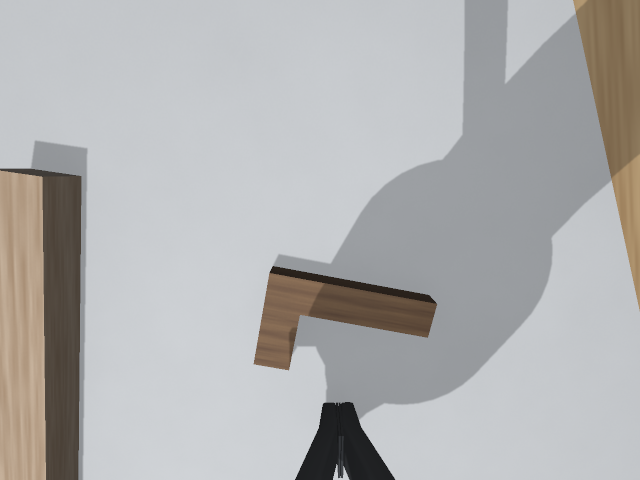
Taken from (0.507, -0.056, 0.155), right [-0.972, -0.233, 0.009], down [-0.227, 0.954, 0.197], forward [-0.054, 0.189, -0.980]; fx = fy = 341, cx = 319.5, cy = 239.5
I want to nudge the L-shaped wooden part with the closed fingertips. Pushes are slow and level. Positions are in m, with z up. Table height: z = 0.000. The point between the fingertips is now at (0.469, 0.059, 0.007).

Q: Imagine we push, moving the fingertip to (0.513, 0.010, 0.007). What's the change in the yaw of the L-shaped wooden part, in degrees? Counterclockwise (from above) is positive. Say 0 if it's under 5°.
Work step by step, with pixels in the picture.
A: The push goes from (337, 421) to (271, 311).
In the picture, it goes mostly up.
The center of mass is at (329, 310).
The push's line passes left of the center of mass.
Pushing up, left of the center of mass, turns it clockwise.
Answer: -42
